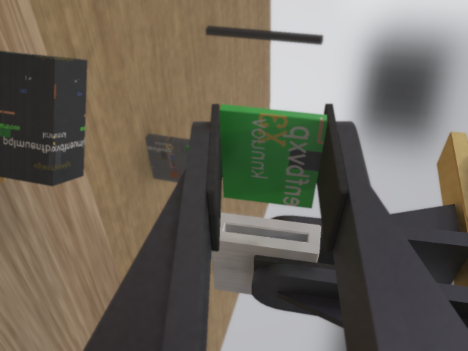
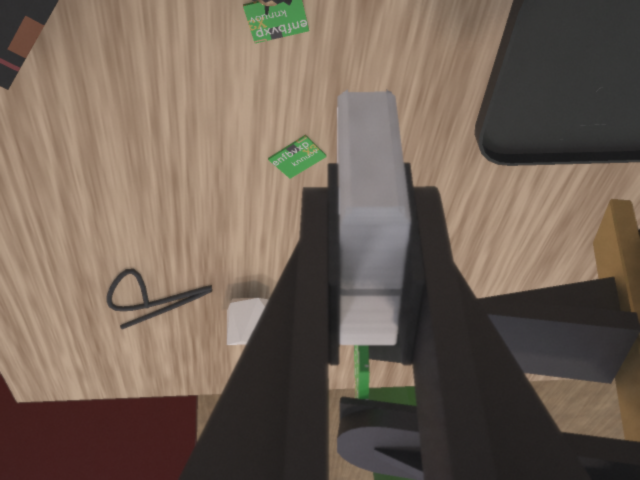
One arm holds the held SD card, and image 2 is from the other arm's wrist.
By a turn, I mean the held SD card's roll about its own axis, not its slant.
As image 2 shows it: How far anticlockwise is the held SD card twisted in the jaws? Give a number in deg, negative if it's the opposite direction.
8.8
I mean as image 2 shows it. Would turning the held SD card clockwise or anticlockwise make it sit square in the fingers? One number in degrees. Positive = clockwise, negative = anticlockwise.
8.8
